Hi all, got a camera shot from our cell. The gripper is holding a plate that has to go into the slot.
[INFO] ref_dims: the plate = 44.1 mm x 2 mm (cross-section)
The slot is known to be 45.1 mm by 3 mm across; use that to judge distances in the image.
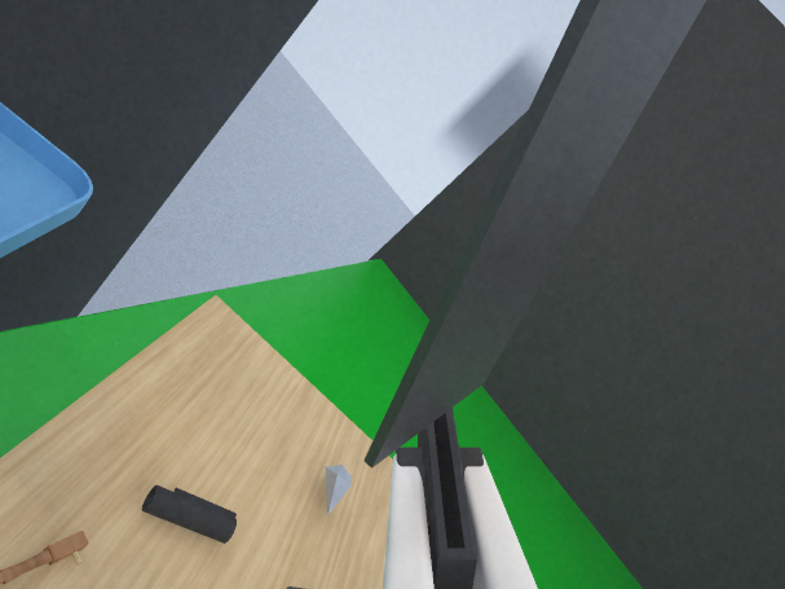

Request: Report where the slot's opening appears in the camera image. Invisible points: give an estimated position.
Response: x=443, y=447
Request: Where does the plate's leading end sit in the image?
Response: x=432, y=416
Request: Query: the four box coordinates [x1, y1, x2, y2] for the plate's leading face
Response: [363, 379, 483, 469]
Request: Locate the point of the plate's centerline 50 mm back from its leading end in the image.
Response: x=548, y=200
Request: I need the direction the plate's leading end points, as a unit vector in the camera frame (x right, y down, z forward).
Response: [-0.33, 0.81, 0.49]
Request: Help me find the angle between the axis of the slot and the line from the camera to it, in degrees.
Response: 43 deg
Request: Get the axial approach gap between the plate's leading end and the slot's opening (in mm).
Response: 5.1 mm
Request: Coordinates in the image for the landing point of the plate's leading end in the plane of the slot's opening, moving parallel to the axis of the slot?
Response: x=431, y=434
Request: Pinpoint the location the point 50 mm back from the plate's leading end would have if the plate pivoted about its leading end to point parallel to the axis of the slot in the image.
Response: x=448, y=184
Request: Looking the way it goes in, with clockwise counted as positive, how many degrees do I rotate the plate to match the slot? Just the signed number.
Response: -39
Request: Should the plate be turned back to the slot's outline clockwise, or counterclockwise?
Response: counterclockwise
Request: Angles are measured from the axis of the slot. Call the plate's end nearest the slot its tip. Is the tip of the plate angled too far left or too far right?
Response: Too far left
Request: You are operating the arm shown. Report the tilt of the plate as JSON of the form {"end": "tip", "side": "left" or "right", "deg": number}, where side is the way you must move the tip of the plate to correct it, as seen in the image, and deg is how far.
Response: {"end": "tip", "side": "right", "deg": 19}
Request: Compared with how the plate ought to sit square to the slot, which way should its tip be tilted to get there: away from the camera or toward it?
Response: Away from the camera
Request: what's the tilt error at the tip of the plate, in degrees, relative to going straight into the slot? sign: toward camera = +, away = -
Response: +3°
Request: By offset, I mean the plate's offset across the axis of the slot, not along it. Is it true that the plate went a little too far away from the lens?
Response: Yes
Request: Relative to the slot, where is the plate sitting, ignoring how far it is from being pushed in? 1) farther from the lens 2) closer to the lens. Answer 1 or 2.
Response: 1
